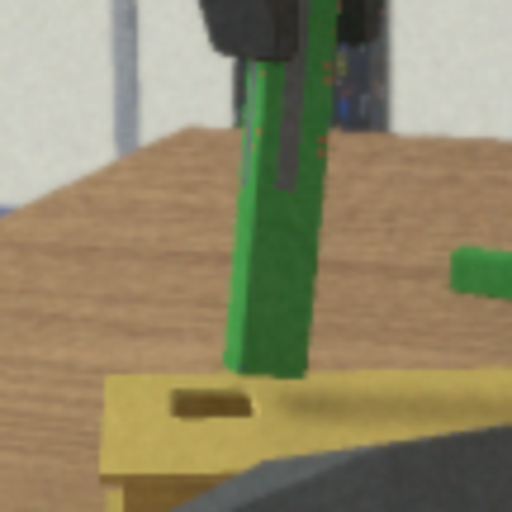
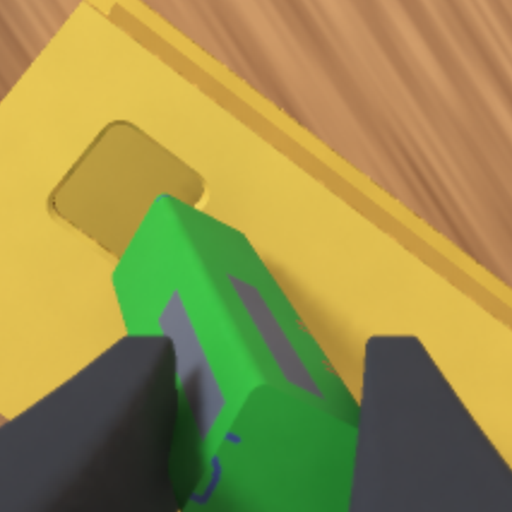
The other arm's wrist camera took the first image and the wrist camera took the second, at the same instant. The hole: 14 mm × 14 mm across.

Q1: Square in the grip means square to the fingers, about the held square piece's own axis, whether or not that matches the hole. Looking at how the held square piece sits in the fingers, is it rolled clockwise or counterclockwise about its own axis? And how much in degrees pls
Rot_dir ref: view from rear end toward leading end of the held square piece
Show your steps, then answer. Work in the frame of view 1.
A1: Across its leading end, its midline runs from (228, 369) to (297, 373)
Square in the fingers, that would run from (237, 373) to (288, 370)
So it's rolled about 31° clockwise
Answer: clockwise, 31°
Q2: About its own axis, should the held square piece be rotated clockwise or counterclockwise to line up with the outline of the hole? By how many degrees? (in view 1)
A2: clockwise, 8°
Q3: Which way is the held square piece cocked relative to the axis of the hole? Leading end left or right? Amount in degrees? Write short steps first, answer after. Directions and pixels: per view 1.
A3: Leading end at (263, 371)
50 mm back along its center line: (289, 78)
If it were straight, that would be at (264, 78)
The difference has a component of 26.8 px right
At about 6.0 px/mm, that's 26.8 / 6.0 = 4.5 mm
Its rear end leans asin(4.5 / 50) = 5° that way, so its leading end points left
Answer: left, 5°
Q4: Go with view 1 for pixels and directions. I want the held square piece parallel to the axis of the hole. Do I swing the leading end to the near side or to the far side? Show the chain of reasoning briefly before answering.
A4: If it were straight, the held square piece would be seen about 72° from end-on
It's seen about 81° from end-on
Its rear end leans 81 - 72 = 9° to the far side, so its leading end points to the near side
Answer: far side
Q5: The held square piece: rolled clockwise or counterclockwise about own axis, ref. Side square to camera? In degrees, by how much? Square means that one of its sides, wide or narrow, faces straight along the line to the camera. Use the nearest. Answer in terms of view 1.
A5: Can't tell exactly from this view: probably between 5° counterclockwise and 36° counterclockwise. A closer look or another angle would help.
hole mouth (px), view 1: (213, 402)
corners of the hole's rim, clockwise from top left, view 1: (171, 389), (250, 388), (257, 416), (173, 417)
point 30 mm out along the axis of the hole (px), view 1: (213, 232)
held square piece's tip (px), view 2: (179, 258)
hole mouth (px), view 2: (128, 198)
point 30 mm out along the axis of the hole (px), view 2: (101, 280)
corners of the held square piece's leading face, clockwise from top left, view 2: (160, 189), (250, 236), (198, 326), (107, 281)
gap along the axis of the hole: 5.7 mm
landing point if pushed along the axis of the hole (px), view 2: (182, 244)
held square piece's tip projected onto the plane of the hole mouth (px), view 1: (263, 402)
